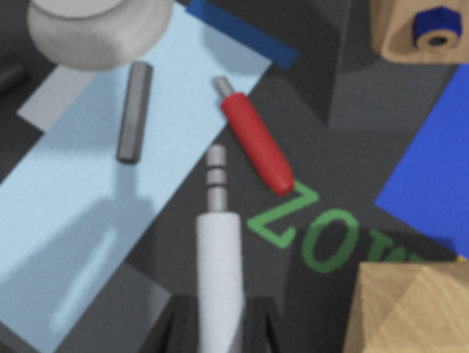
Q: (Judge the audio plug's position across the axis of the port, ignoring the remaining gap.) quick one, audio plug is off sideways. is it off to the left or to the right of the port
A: to the left
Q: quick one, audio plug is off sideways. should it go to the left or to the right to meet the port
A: to the right
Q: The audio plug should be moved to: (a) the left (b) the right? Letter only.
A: b
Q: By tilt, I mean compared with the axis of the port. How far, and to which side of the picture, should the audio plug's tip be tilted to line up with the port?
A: 5° to the right
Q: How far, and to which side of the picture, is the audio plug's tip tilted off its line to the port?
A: 5° to the left
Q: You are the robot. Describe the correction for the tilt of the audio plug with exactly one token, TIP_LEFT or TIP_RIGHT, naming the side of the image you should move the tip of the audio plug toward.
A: TIP_RIGHT
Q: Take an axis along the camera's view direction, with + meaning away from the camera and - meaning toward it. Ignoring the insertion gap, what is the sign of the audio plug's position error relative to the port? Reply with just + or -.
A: +
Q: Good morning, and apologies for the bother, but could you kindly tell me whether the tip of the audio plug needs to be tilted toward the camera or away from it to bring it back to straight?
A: Away
